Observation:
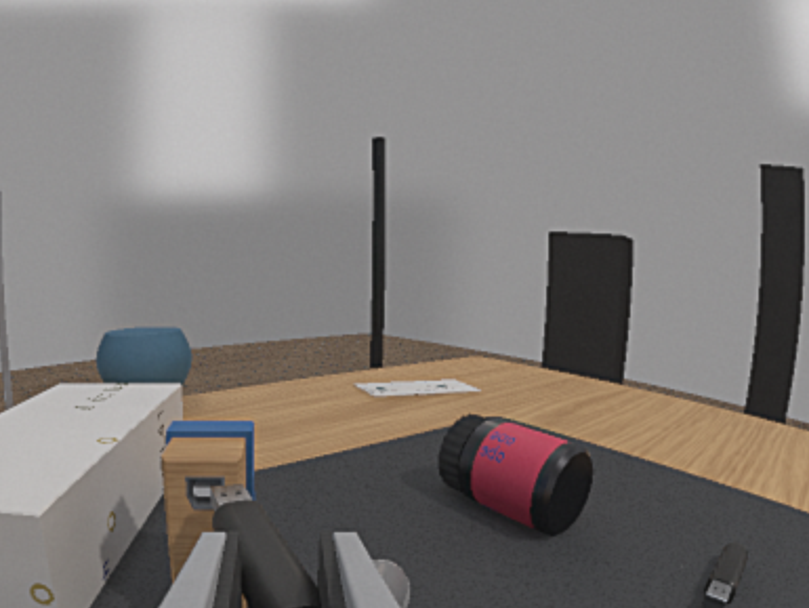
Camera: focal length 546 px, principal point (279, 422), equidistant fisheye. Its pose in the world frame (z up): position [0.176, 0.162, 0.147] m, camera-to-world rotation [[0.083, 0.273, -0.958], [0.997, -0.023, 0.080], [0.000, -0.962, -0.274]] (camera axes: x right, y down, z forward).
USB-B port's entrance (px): (205, 493)
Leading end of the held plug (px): (226, 498)
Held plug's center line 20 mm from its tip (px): (247, 535)
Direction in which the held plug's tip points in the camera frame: [-0.31, -0.28, 0.91]
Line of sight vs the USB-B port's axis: 25°
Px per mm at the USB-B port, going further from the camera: 3.5
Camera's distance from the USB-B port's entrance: 14.1 cm
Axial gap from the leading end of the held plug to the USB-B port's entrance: 4 mm
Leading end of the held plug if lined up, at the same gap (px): (203, 500)
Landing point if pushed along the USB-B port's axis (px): (227, 491)
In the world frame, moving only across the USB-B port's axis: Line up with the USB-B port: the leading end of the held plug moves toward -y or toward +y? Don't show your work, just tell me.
-y
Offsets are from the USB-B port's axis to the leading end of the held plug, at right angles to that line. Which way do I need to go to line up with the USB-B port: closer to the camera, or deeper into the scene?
Deeper into the scene.
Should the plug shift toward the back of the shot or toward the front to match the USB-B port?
Toward the back
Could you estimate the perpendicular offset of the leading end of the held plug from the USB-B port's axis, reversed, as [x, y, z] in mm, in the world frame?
[-0.5, -5.8, -0.6]
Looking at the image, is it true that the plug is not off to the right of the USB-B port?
No
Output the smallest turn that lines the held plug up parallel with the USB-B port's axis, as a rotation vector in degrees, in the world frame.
[0, -1, -18]
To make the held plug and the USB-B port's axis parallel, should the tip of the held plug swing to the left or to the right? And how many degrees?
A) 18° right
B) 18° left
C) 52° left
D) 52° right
A
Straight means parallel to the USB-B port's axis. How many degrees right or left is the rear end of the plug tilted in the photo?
18° right.
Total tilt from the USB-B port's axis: 18°
